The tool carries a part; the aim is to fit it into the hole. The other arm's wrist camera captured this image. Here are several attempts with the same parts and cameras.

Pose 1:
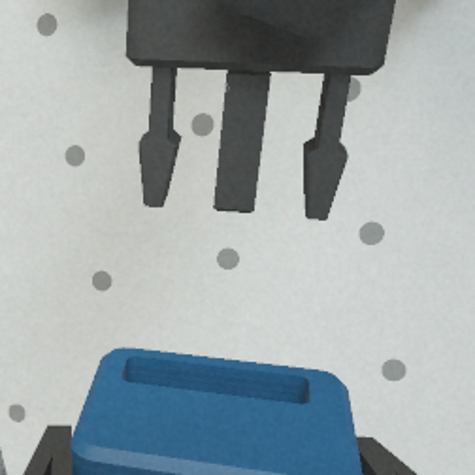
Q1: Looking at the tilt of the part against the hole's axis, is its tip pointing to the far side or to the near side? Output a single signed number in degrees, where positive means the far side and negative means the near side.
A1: 0

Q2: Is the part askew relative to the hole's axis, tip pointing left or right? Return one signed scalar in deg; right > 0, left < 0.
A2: 0

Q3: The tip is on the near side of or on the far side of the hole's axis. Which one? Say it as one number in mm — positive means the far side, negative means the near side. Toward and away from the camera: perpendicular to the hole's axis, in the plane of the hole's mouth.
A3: 0.0

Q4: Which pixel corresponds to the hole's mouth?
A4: (214, 379)

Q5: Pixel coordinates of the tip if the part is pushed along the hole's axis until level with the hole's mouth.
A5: (214, 379)

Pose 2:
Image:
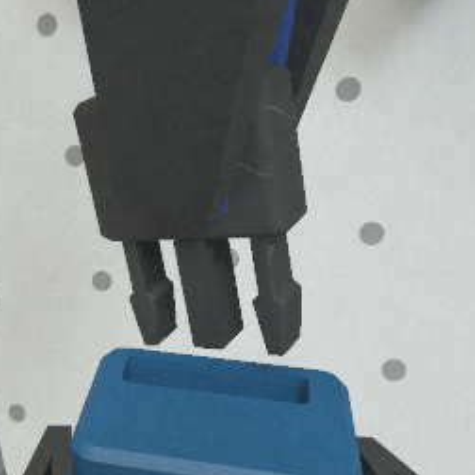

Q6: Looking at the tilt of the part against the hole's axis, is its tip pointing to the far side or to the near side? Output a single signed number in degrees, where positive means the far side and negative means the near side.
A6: -1

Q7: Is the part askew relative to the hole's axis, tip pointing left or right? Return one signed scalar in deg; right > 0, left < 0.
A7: 15

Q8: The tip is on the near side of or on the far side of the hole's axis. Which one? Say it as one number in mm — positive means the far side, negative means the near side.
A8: 6.0

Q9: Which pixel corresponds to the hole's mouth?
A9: (214, 379)

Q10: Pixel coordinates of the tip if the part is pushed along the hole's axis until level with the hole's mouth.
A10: (217, 358)

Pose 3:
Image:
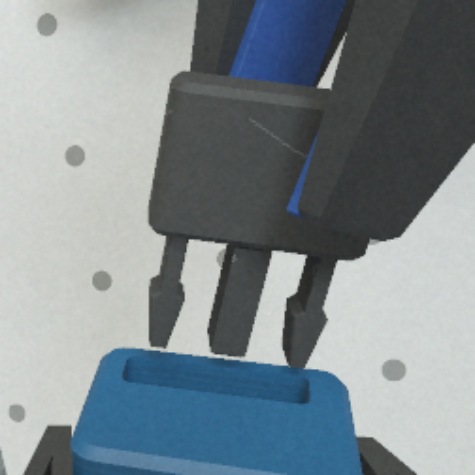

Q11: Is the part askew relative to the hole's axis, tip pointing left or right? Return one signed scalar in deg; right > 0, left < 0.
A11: -6

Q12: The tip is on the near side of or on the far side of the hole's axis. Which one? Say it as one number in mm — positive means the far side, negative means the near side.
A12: 5.7

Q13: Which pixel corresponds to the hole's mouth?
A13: (214, 379)

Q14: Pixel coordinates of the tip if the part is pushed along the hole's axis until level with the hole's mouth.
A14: (223, 360)

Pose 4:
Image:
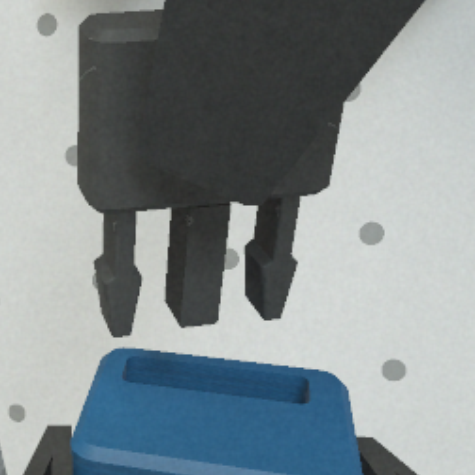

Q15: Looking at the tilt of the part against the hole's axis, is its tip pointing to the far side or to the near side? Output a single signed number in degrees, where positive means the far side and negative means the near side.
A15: 6

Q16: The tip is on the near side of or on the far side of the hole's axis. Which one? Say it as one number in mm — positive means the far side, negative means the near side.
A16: -5.8

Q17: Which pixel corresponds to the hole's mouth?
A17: (214, 379)

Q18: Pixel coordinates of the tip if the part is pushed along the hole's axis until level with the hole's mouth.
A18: (182, 397)
